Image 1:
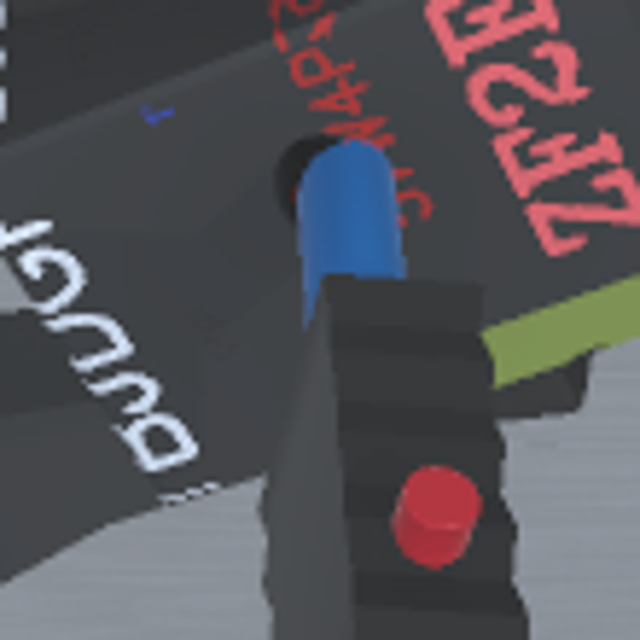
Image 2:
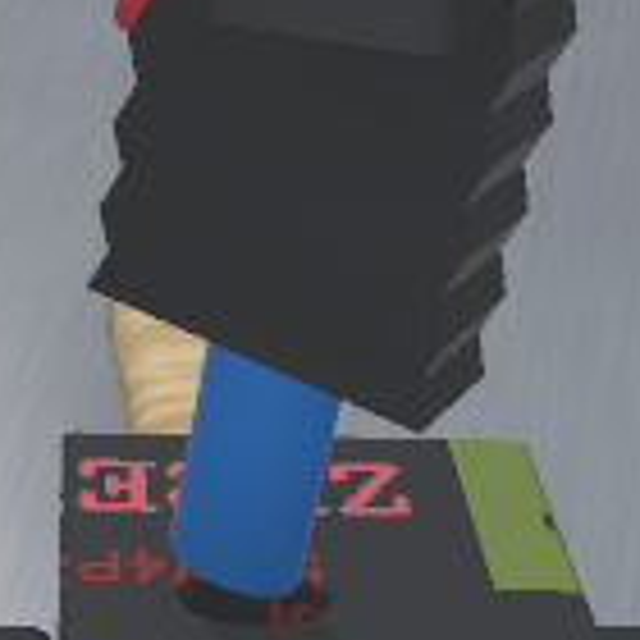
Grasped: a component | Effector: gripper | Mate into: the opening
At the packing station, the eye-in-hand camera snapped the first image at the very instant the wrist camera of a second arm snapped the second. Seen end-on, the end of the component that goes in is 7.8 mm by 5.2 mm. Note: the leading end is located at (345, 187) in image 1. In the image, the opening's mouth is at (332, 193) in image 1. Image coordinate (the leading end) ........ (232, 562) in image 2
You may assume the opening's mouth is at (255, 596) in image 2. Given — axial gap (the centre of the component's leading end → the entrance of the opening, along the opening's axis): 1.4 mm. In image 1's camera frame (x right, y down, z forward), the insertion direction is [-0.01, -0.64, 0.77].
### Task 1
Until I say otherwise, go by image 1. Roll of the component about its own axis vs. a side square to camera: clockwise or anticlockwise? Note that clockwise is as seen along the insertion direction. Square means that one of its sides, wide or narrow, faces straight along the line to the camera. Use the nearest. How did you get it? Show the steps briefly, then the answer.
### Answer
Across its leading end, its midline runs from (298, 184) to (391, 190)
Square to the camera, that would run from (298, 191) to (392, 182)
So it's rolled about 14° clockwise
=> Clockwise
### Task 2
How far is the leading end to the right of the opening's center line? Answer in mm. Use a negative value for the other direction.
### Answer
+0.7
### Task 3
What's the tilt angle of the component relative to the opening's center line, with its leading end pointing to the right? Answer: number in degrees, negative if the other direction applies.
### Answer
+2
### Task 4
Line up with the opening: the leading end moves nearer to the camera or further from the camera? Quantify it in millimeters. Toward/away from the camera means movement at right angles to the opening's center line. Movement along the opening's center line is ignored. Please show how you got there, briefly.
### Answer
Image 1: leading end at (345, 187), opening at (332, 193)
Image 2: leading end at (232, 562), opening at (255, 596)
Let g be the gap along the axis, d the offset away from image 1's camera, and s the offset to the right in image 1
s ≈ 0.7 mm
In image 1 it looks -0.2 mm out along the axis: 0.64 g + 0.77 d = -0.2
In image 2 it looks 1.8 mm out along the axis: 0.85 g - 0.1 d + 0.52 s = 1.8
Solving: g = 1.5 mm, d = -1.5 mm
=> 1.5 mm further
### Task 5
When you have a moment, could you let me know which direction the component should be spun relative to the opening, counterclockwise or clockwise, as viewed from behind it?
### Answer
Counterclockwise
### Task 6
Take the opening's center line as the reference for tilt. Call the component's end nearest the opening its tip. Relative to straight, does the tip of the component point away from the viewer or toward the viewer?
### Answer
toward
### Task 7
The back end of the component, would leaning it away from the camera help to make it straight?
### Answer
No
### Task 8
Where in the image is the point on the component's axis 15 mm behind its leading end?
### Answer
(365, 405)
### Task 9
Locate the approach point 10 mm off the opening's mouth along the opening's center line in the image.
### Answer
(348, 314)
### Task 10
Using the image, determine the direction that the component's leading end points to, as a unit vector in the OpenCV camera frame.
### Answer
[0.00, -0.75, 0.66]
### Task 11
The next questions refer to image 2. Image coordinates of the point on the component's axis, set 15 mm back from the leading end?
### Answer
(283, 328)
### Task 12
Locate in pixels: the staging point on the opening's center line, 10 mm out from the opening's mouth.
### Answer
(264, 435)
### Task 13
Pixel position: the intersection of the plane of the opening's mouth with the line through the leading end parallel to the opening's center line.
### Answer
(231, 584)
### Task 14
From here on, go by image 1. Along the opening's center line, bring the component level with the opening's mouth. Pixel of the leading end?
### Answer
(342, 170)
